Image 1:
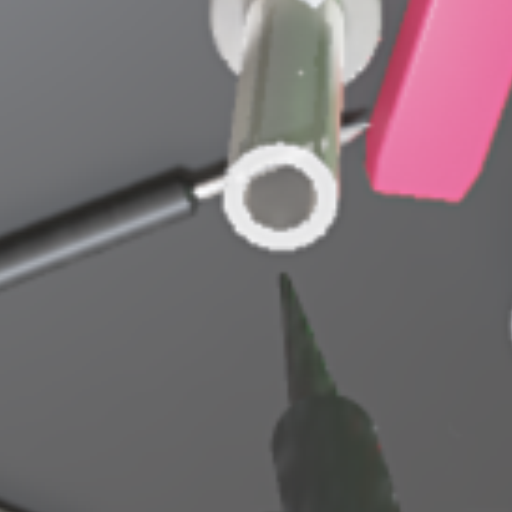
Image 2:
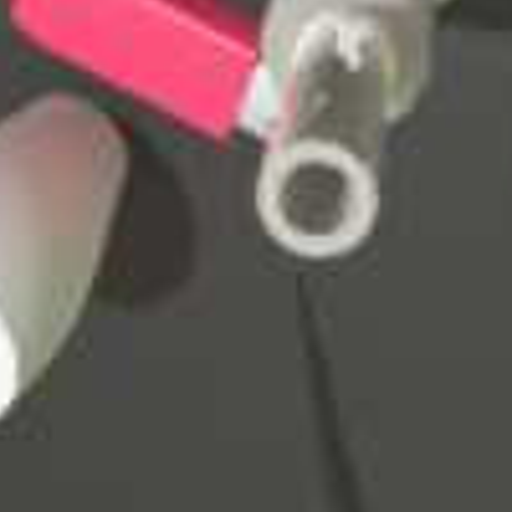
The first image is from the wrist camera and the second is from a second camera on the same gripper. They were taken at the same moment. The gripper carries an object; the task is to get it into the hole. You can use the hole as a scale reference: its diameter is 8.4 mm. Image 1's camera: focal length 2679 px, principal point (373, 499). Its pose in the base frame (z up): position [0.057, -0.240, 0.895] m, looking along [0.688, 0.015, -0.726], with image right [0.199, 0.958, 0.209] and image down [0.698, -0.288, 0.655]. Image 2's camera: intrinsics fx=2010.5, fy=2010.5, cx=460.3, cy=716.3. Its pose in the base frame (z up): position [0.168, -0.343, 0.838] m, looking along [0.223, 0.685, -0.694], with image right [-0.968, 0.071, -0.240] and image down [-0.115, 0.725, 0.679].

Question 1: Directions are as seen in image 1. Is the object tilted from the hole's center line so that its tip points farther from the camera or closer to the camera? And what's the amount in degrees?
farther, 10°

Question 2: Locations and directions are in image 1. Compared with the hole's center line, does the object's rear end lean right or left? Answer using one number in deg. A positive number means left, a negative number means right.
-5

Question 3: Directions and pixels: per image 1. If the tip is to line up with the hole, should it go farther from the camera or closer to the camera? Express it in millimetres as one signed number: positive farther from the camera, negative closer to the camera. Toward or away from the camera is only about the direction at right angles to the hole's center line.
-0.3
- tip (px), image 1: (283, 277)
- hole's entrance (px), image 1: (280, 197)
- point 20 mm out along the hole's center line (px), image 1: (273, 275)
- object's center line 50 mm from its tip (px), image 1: (321, 431)
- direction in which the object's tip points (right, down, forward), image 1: [-0.10, -0.35, 0.93]
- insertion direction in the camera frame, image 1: [0.01, -0.51, 0.86]
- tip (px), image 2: (297, 276)
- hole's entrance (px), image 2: (316, 199)
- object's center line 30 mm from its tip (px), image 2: (325, 443)
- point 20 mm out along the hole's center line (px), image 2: (302, 268)
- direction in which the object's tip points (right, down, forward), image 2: [-0.14, -0.66, 0.74]
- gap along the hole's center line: 19.7 mm
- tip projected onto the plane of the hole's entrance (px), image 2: (311, 208)
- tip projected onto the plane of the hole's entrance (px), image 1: (289, 200)

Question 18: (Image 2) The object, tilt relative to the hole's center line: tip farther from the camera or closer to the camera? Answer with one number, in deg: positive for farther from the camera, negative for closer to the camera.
-5
